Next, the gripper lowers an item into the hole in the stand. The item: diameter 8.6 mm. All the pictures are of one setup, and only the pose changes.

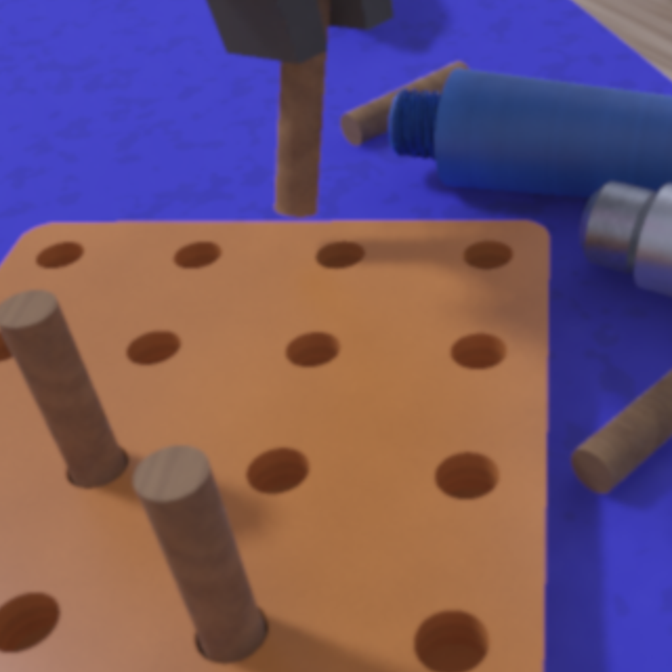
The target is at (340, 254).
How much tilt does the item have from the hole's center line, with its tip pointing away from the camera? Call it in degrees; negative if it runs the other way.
-11

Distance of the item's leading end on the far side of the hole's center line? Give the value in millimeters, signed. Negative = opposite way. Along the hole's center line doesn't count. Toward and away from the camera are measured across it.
5.3

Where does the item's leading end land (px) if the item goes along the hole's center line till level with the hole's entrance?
(302, 246)

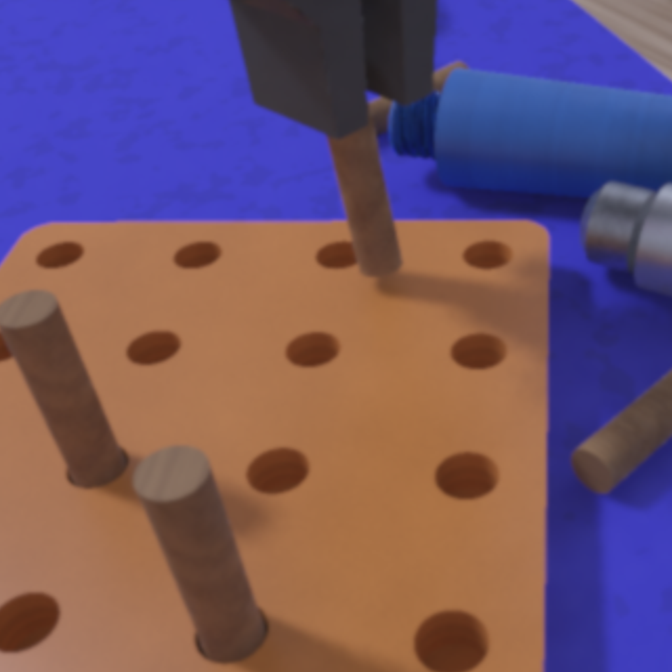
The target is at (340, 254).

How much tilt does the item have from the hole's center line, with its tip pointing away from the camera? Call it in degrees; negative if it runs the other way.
-7

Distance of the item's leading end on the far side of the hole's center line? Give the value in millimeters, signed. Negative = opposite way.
-11.2

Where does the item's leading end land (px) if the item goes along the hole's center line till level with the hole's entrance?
(383, 281)

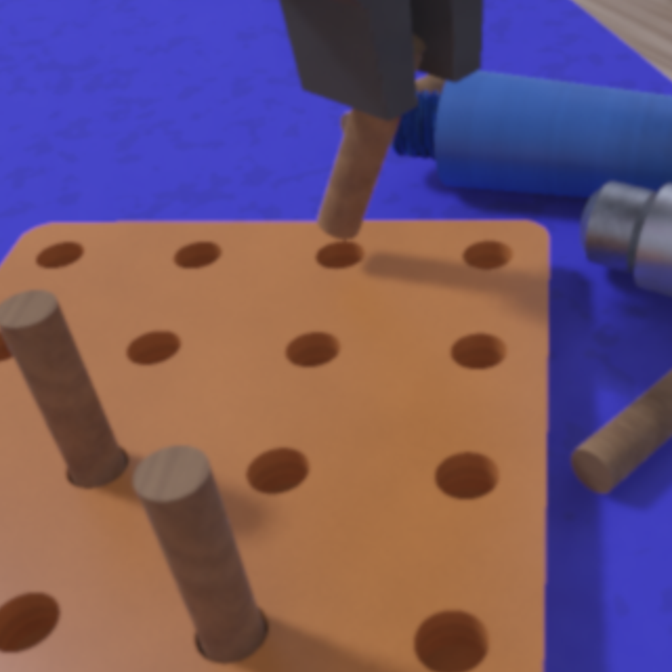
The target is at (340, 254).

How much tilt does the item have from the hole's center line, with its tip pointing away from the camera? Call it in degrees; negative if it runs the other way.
9

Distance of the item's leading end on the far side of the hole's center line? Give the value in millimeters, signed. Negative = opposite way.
-1.4

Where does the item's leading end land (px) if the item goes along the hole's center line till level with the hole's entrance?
(343, 258)

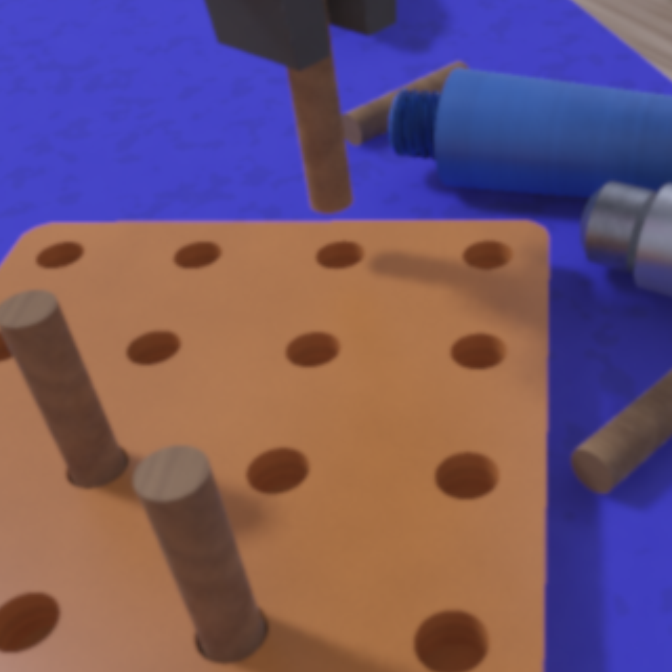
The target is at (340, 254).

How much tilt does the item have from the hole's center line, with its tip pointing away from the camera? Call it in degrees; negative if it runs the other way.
0

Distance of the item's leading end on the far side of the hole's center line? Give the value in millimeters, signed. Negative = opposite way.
0.0

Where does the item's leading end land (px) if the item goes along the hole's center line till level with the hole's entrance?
(340, 254)

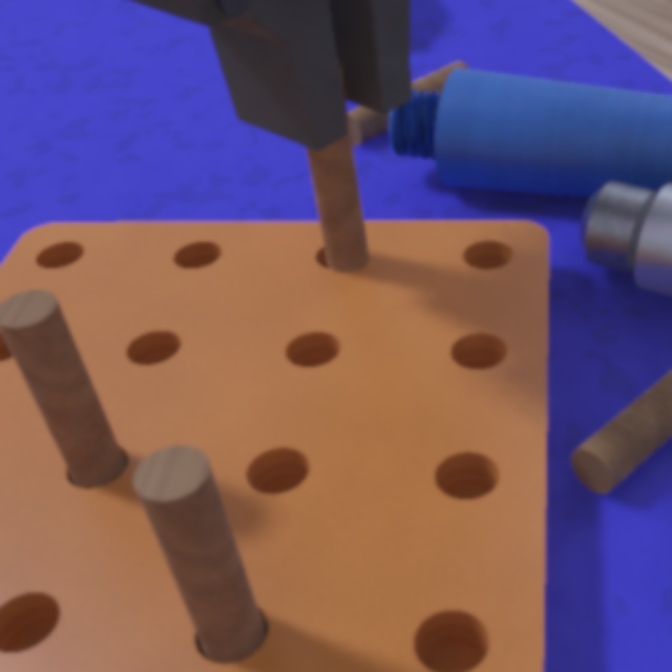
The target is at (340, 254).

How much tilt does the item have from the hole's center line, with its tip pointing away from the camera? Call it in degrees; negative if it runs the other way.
2

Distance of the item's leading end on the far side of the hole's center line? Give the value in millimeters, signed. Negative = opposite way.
-2.8

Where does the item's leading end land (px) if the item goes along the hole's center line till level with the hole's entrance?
(348, 261)
